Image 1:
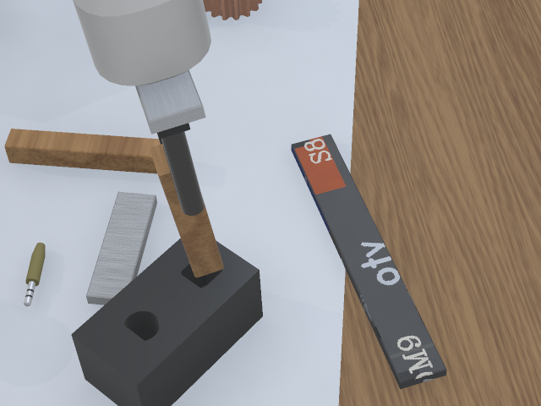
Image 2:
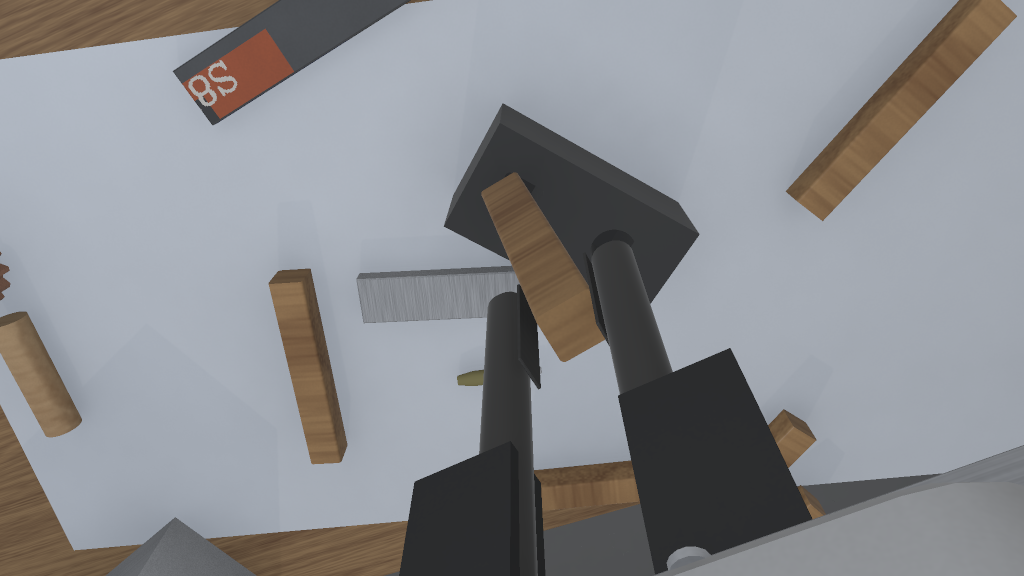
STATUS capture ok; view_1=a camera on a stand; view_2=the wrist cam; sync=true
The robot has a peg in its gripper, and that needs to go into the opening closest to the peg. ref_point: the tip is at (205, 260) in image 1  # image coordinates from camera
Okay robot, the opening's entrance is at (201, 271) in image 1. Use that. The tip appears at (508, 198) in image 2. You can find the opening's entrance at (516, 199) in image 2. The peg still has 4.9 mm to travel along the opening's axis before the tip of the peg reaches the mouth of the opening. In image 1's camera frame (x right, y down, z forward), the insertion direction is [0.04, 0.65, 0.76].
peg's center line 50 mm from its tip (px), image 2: (538, 255)
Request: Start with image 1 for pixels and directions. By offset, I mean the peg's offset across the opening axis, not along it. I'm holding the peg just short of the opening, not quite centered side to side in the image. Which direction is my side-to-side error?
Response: Rightward.
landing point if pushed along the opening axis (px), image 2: (508, 194)
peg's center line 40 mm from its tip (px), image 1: (191, 219)
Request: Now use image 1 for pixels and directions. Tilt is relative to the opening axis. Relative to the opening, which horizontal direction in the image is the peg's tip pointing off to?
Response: Right
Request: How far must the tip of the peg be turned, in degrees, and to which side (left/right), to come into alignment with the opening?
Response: 5 degrees, left
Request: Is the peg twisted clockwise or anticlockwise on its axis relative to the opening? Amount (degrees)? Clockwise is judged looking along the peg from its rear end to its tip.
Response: clockwise, 32 degrees
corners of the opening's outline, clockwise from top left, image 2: (507, 170), (545, 191), (524, 226), (487, 207)
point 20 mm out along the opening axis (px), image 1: (197, 244)
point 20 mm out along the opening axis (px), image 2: (515, 217)
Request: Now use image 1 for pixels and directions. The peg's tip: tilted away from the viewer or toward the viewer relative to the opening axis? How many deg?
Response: away, 10 degrees
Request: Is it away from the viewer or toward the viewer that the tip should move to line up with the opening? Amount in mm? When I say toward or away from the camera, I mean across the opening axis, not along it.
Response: toward, 2 mm
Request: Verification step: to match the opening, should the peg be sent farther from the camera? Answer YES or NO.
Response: NO
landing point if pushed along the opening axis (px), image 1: (206, 266)
